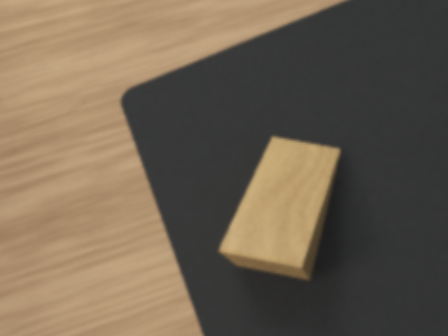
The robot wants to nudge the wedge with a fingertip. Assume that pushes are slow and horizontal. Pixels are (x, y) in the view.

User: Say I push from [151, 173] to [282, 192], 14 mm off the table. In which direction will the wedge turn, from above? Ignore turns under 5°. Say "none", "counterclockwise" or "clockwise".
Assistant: clockwise
